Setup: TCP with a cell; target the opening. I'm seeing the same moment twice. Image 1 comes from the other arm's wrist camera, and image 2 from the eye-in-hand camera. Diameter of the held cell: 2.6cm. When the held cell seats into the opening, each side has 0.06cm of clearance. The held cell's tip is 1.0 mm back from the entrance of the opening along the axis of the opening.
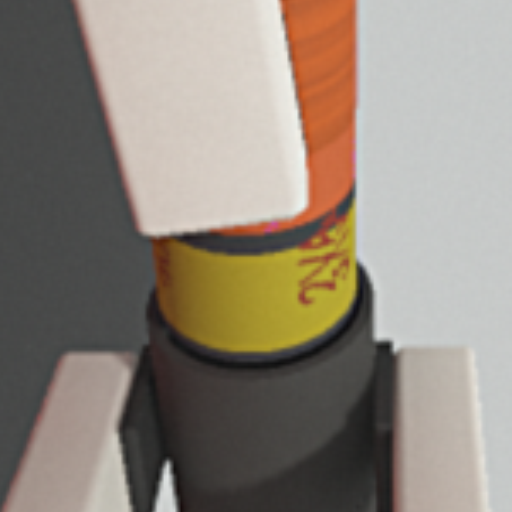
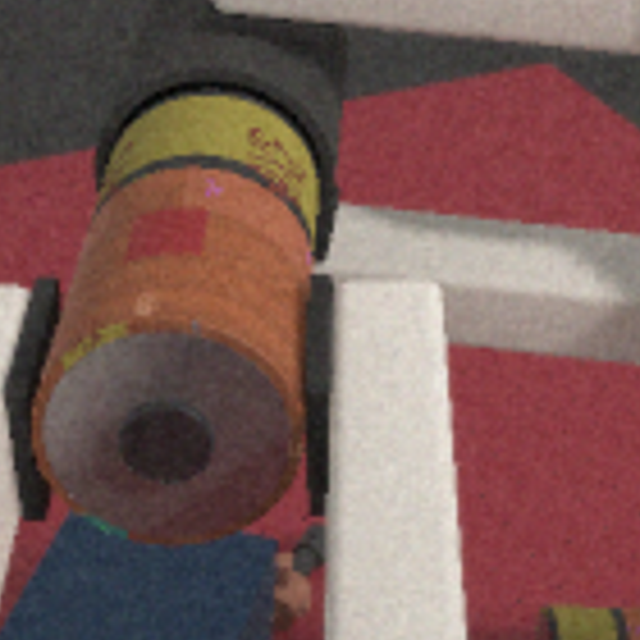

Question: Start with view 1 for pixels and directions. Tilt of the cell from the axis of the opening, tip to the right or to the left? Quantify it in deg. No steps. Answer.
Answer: 1.6° left
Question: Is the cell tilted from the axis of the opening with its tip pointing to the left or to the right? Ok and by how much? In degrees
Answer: 1.6° left
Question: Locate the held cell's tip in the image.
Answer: (258, 293)
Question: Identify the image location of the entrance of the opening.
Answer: (261, 299)
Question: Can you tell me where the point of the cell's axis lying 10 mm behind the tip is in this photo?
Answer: (255, 233)
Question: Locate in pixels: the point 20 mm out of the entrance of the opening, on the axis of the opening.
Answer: (249, 173)
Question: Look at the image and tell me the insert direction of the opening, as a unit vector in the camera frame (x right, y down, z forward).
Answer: [0.00, 0.86, 0.51]
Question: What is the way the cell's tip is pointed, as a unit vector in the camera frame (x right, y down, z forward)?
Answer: [-0.03, 0.84, 0.53]
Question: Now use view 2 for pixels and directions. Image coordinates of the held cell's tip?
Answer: (213, 183)
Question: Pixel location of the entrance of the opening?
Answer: (214, 177)
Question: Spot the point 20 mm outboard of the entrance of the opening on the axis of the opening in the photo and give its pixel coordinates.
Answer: (193, 266)
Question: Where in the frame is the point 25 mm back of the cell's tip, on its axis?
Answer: (193, 293)
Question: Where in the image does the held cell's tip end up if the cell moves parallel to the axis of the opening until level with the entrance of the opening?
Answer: (214, 178)
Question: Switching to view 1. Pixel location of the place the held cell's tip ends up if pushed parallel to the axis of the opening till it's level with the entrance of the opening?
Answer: (259, 299)
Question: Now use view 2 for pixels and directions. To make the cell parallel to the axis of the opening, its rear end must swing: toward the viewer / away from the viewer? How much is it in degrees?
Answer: 2.2° away
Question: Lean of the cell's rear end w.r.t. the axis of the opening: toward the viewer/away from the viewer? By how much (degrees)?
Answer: 2.2° toward
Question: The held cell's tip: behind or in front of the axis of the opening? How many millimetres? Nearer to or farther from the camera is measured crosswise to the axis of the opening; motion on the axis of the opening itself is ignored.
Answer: 0 mm
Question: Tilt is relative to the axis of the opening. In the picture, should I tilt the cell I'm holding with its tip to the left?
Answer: No
